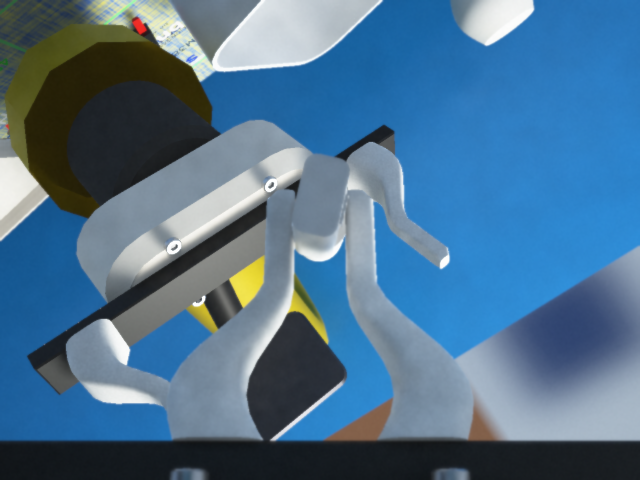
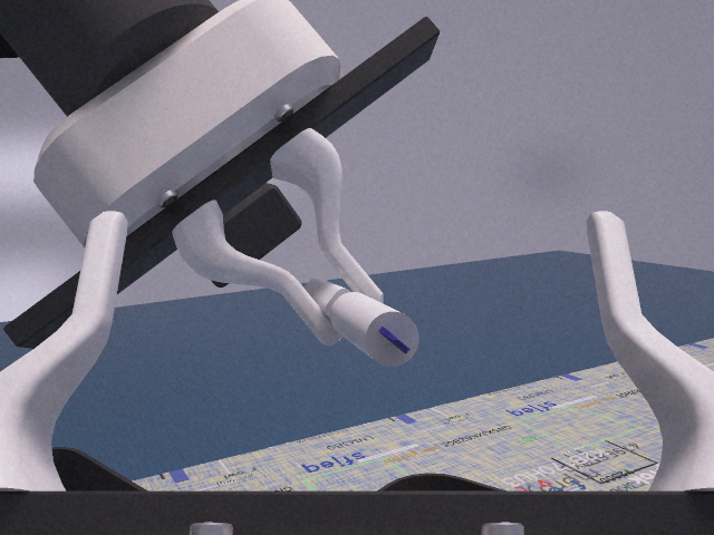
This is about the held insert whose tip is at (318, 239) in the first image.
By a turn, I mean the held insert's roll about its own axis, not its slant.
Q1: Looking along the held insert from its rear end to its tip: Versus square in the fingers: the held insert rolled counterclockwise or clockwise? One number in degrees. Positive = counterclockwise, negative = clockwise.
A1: -13

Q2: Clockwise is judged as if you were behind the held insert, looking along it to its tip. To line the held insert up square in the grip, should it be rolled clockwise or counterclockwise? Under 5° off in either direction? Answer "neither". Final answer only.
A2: counterclockwise

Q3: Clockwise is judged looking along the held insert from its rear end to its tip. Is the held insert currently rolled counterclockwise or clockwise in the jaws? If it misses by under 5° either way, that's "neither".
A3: clockwise

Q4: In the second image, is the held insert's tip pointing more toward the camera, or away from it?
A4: toward

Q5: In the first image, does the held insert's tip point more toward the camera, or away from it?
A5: away
